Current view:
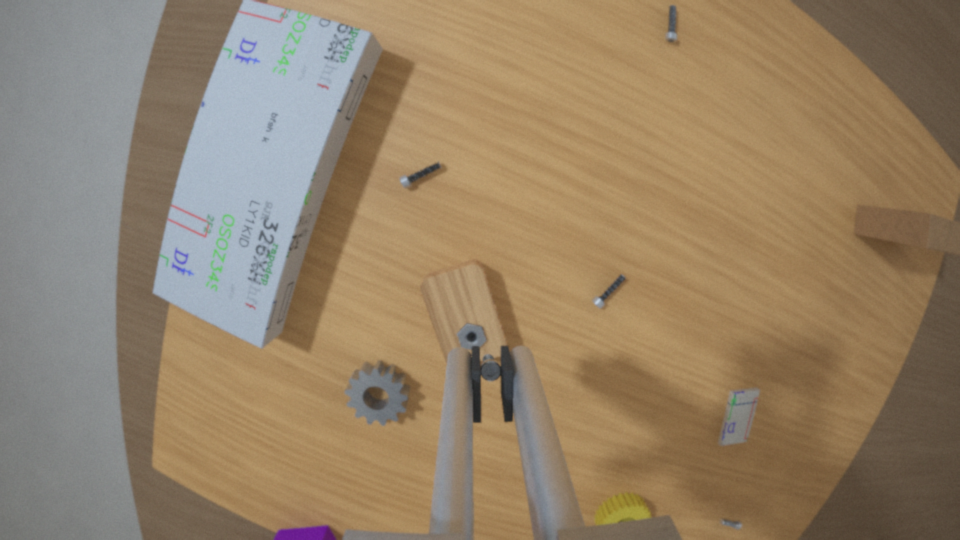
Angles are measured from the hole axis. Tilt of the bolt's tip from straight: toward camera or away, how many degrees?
Away, 12.0°
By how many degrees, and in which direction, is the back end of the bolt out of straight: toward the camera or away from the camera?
12.0°, toward the camera
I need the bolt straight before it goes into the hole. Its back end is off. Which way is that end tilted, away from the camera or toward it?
Toward the camera.
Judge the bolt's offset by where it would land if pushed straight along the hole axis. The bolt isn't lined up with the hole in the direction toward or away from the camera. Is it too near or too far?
Too near
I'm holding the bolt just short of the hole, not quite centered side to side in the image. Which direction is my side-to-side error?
Rightward.
